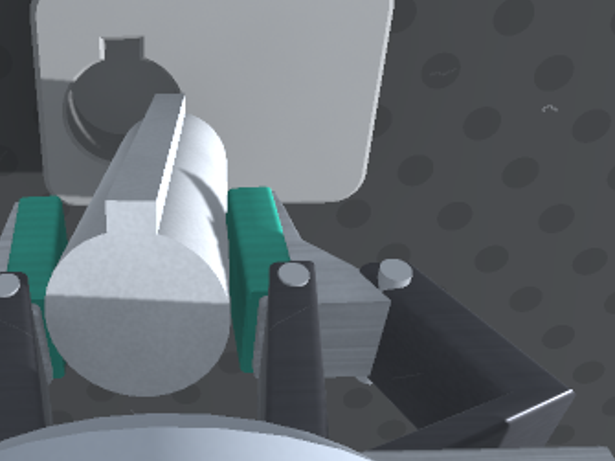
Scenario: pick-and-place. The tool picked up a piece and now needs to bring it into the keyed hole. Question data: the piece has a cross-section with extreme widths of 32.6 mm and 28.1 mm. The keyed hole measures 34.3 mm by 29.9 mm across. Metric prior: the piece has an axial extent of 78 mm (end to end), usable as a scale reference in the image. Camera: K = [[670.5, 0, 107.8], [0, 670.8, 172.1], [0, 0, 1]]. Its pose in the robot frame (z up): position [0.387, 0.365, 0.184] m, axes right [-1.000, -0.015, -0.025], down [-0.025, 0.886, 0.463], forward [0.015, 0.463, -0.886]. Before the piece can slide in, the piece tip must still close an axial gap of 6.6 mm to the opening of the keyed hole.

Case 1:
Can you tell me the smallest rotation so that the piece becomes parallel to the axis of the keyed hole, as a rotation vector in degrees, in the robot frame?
[-9, -8, 0]
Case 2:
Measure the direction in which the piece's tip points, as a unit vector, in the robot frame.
[-0.14, 0.16, -0.98]
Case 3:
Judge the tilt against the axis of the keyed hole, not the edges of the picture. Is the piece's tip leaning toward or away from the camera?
It's leaning away from the camera.
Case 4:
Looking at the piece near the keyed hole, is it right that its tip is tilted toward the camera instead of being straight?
No
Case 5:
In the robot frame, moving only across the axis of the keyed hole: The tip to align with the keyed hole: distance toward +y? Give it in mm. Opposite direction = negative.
-11.2
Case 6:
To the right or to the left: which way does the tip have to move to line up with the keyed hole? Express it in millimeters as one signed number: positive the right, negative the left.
-11.7
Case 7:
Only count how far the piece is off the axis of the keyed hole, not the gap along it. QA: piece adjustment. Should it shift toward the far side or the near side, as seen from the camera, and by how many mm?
Near side, 12.4 mm
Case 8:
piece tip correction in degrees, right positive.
-7
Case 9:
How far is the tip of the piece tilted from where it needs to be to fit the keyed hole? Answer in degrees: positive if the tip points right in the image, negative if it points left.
+7°
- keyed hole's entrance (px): [123, 113]
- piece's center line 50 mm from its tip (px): [153, 241]
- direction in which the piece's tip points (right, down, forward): [0.16, -0.31, 0.94]
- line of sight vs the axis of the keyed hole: 23°
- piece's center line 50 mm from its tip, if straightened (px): [186, 281]
